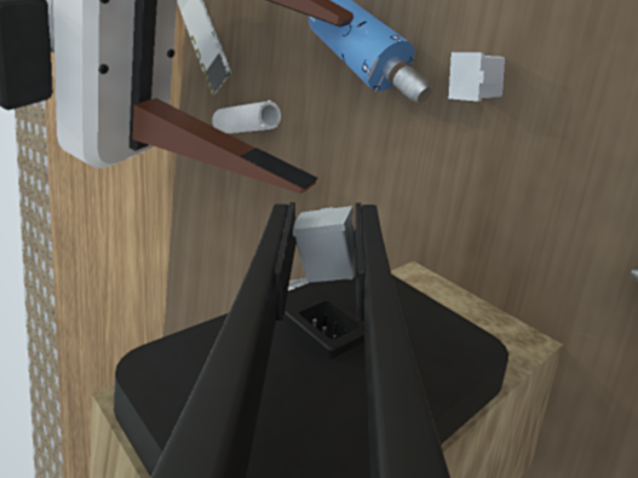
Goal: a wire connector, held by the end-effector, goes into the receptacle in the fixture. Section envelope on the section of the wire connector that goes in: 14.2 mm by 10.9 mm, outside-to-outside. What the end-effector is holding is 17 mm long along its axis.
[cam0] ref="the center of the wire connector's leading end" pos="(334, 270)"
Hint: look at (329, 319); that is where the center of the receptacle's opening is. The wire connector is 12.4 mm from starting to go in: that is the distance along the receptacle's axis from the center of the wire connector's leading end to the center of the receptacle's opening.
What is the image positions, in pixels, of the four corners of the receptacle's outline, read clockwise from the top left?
(297, 312), (326, 300), (361, 325), (331, 340)

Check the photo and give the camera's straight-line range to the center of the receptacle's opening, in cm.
15.3 cm

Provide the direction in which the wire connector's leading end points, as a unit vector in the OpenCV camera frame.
[0.21, 0.95, 0.21]

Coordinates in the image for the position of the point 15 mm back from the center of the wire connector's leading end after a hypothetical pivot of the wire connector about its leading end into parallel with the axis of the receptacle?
(341, 222)

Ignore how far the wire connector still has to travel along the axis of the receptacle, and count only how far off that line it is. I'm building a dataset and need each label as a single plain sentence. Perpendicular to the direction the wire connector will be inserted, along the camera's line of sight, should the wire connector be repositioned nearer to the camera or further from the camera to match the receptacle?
It should be repositioned nearer to the camera.

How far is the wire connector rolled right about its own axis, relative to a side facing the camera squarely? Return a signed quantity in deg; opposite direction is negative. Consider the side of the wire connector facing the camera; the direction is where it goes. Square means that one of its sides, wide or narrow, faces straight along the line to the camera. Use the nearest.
-21

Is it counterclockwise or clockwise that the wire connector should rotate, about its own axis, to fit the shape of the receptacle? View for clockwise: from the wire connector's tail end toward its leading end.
clockwise

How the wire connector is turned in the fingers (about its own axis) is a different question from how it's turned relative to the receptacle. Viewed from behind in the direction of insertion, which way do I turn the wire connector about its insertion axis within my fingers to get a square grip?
Anticlockwise

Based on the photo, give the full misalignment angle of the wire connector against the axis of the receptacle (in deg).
20°
